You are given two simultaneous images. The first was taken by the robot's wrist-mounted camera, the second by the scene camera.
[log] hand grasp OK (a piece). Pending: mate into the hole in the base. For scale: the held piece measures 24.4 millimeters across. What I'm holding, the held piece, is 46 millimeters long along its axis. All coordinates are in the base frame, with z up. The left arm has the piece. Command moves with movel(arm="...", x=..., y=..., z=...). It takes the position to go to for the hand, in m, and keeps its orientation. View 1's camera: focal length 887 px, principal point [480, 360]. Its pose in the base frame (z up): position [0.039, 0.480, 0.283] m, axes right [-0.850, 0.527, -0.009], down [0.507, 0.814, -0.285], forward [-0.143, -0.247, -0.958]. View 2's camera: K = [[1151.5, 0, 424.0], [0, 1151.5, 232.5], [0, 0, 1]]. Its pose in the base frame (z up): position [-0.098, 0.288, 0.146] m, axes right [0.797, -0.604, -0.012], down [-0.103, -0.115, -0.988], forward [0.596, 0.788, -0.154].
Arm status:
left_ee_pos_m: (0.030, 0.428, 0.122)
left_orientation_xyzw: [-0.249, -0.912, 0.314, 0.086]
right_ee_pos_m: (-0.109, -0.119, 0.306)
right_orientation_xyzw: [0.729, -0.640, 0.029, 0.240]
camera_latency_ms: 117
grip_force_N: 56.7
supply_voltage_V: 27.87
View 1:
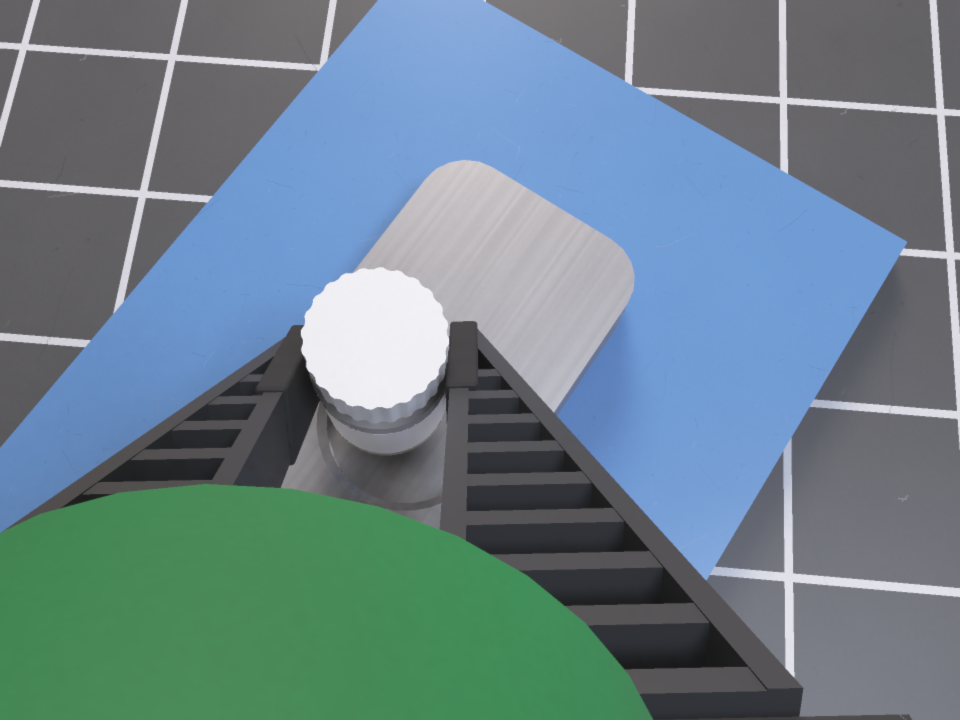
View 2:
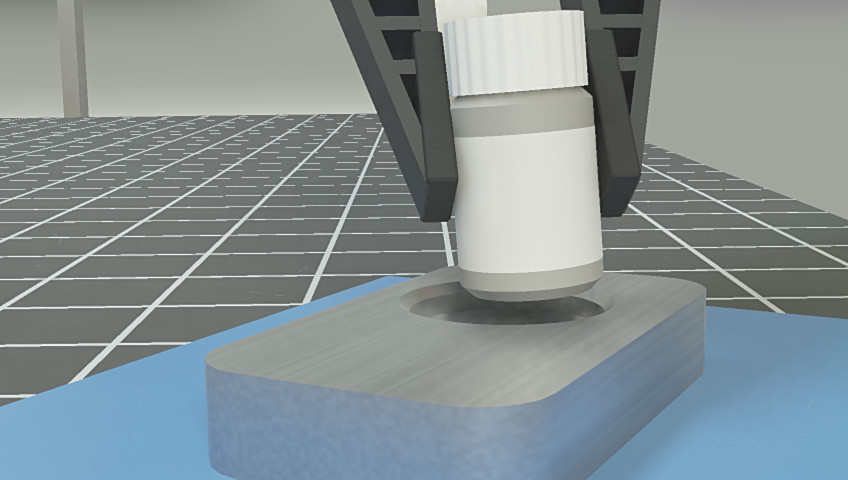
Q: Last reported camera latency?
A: 117 ms
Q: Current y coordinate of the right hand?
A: -0.119
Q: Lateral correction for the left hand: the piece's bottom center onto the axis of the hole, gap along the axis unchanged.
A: movel(arm="left", x=0.029, y=0.433, z=0.122)
